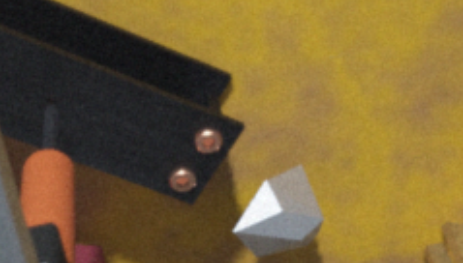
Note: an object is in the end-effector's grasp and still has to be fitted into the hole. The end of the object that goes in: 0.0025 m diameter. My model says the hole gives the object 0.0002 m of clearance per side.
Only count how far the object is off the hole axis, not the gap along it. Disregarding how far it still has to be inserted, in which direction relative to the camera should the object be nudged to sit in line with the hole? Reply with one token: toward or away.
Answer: away
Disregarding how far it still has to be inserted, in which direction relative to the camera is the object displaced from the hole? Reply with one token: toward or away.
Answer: toward
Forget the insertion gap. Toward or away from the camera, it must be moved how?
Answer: Away from the camera
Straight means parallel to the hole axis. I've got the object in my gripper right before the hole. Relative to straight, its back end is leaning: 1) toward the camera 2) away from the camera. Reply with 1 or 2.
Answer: 1
